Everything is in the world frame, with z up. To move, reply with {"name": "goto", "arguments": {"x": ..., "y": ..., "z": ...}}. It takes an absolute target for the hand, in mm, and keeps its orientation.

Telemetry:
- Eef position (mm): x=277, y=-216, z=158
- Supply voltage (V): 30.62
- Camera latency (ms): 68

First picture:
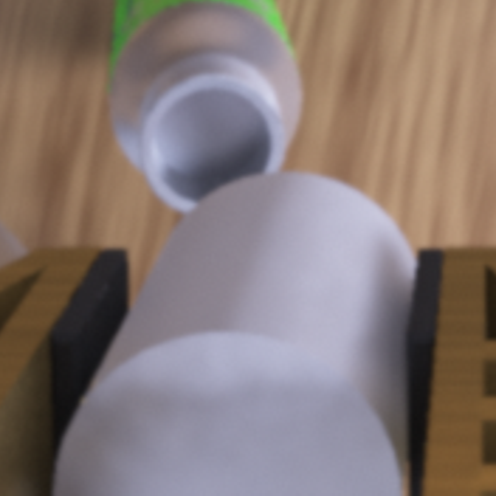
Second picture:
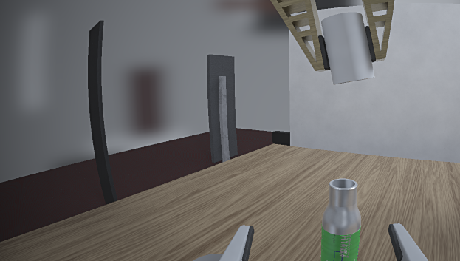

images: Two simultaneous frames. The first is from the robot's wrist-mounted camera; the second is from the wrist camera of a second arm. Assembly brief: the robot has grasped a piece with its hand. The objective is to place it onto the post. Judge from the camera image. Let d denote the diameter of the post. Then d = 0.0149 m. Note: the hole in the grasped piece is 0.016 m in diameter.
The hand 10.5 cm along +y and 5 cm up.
{"name": "goto", "arguments": {"x": 277, "y": -111, "z": 208}}
